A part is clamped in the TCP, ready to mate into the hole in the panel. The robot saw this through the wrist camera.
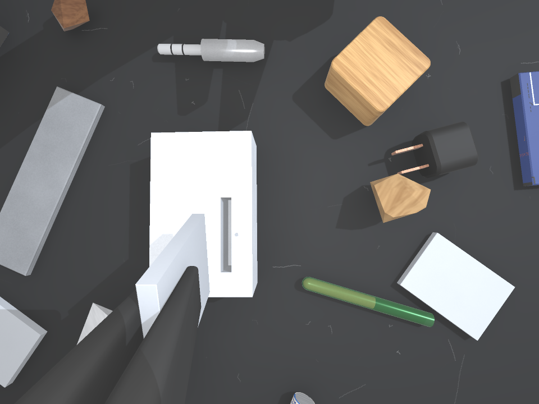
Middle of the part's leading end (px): (201, 254)
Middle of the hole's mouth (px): (226, 234)
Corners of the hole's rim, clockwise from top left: (220, 197), (231, 197), (231, 272), (220, 272)
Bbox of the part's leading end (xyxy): [192, 213, 210, 291]
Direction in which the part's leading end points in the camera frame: [0.00, -0.28, 0.96]
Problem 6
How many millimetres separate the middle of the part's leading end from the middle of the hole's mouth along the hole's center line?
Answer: Hard to tell when looking along the axis: roughly 11 to 28 mm. A side view would help.
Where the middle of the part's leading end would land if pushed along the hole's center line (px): (212, 249)
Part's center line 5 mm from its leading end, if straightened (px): (198, 255)
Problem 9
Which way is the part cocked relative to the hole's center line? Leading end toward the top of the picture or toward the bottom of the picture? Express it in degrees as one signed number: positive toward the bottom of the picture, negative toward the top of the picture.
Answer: -20
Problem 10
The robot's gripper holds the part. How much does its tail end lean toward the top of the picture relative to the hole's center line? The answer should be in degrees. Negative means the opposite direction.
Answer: -20
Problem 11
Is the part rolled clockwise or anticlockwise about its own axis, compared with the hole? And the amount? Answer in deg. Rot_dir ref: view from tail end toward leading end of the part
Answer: Clockwise, 1°
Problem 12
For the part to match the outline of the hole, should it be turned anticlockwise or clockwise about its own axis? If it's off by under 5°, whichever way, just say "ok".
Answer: ok
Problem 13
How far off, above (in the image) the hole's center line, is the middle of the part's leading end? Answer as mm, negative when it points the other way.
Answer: -7.7
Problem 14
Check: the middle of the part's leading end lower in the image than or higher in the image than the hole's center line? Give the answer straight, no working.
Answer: Lower
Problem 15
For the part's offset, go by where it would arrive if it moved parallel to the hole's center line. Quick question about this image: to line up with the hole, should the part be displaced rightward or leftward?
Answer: It should be displaced rightward.
